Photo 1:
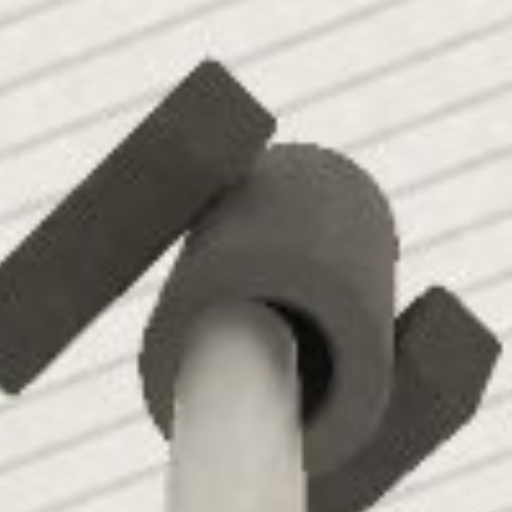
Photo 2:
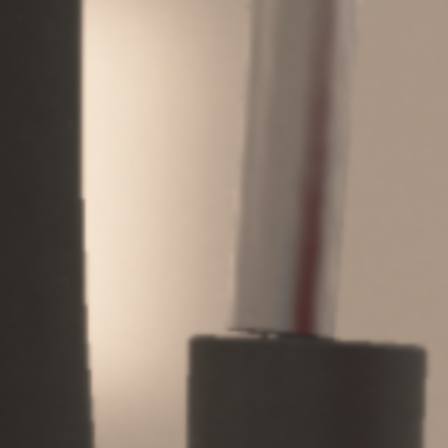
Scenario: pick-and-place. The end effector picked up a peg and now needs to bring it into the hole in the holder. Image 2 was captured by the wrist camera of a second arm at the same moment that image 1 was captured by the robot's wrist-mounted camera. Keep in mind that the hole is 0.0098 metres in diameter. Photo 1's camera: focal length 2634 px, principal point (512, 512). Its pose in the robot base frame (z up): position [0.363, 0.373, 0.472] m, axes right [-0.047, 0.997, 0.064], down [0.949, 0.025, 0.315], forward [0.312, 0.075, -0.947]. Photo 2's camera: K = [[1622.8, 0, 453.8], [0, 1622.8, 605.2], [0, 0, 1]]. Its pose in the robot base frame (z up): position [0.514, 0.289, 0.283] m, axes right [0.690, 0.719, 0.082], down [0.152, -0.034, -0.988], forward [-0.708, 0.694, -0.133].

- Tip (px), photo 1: (239, 355)
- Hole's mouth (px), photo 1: (265, 370)
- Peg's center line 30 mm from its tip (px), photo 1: (235, 470)
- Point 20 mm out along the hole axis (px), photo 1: (247, 443)
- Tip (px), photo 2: (280, 334)
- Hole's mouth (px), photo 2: (308, 340)
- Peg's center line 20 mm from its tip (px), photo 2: (299, 68)
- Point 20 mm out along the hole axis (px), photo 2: (316, 73)
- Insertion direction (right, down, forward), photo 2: [-0.04, 0.99, 0.14]
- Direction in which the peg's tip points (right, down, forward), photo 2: [-0.08, 0.99, 0.10]
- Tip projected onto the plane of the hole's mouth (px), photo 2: (280, 339)
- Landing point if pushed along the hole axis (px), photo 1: (239, 354)
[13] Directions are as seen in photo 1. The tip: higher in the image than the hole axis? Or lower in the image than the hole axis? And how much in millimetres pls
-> Higher, 1 mm
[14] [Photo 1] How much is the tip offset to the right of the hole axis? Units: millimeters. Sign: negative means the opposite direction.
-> -2
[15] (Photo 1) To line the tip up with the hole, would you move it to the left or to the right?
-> Right
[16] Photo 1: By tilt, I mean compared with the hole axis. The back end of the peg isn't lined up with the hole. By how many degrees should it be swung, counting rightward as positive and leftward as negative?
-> -3.4°
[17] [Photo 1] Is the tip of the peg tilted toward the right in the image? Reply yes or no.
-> no
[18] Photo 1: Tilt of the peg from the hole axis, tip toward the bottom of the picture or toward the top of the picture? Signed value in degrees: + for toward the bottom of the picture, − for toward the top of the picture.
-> -0.1
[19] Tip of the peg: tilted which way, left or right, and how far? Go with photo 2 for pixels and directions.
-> 2.7° to the left
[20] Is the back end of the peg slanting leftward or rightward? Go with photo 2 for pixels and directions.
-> It slants rightward.
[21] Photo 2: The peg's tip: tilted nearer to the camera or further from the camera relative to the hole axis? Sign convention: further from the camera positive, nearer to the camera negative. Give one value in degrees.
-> -2.1
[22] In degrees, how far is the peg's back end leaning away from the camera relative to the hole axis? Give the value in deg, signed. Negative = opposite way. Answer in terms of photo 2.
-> 2.1
